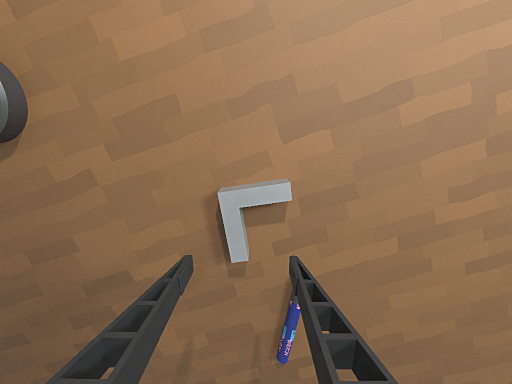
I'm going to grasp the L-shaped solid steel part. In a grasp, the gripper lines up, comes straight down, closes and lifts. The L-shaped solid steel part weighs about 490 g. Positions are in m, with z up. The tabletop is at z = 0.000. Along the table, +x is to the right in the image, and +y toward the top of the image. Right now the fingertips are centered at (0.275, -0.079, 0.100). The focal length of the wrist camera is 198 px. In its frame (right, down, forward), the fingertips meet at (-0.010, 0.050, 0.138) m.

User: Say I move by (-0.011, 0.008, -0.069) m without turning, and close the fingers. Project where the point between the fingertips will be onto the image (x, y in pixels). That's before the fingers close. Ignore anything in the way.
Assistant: (235, 216)

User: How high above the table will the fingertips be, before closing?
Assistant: 0.031 m

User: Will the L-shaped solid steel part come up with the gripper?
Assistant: No

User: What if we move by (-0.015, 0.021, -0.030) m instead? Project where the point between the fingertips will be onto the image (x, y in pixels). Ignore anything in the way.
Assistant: (225, 218)

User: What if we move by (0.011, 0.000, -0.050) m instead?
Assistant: (256, 232)
